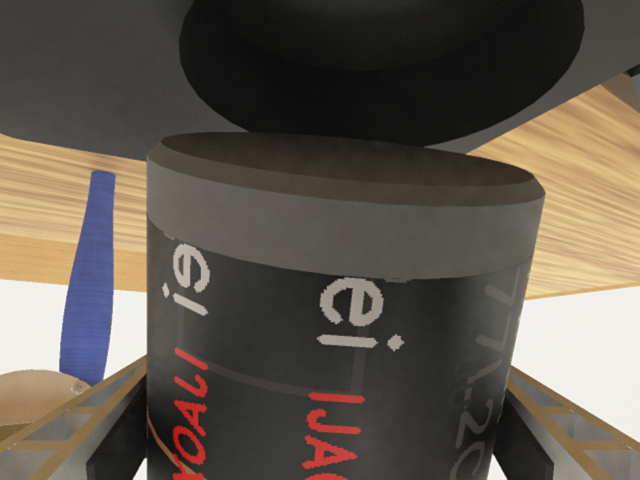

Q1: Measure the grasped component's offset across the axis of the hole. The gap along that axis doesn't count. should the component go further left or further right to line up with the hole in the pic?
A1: further right

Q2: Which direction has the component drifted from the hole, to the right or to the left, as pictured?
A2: It has drifted to the left.

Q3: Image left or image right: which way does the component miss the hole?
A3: Image left

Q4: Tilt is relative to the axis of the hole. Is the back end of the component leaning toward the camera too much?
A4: No

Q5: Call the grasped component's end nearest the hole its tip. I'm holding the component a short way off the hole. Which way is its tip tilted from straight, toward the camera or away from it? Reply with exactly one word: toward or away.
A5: toward

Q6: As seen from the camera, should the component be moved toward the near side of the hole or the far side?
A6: far

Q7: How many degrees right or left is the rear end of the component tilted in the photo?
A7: 7° left.

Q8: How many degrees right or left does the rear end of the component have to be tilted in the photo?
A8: 7° right.

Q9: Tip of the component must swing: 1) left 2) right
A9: 1
